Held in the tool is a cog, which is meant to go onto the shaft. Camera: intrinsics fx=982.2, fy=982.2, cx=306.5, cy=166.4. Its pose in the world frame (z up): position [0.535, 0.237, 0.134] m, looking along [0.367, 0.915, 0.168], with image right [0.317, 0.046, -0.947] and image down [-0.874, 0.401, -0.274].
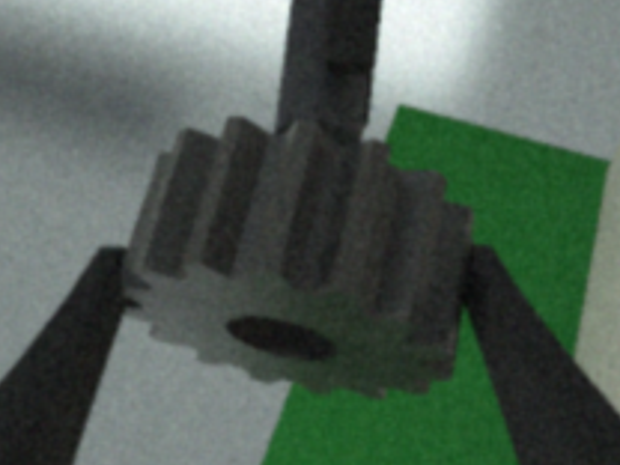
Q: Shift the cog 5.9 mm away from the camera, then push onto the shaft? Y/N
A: No. Swing the cog's back end 7 deg right, pivoting on its leading end. Then make that move, and guide it straight on.
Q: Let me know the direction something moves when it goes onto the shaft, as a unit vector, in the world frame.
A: [0.97, 0.08, 0.23]
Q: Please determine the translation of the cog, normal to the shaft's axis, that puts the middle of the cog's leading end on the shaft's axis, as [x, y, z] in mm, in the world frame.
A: [-0.7, 5.8, 0.7]
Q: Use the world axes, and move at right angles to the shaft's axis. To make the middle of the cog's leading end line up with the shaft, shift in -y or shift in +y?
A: +y
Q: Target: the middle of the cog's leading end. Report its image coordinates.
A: (314, 205)
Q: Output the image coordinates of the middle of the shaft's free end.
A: (317, 143)
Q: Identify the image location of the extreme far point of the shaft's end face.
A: (315, 164)
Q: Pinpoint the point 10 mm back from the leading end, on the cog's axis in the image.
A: (297, 271)
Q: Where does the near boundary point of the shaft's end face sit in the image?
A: (319, 120)
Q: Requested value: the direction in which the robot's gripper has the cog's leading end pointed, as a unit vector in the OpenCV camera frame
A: [0.22, -0.86, 0.47]
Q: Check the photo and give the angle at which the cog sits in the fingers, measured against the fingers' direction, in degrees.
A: 45
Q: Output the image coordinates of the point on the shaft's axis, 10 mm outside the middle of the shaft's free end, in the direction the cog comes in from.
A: (311, 203)
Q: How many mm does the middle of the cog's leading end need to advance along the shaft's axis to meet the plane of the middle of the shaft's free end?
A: 13.1 mm
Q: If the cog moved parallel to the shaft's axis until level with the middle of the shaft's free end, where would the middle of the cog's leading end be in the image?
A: (322, 123)
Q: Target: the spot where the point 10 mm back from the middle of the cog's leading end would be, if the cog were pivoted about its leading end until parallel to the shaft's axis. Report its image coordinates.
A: (307, 273)
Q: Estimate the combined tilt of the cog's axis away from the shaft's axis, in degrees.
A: 7
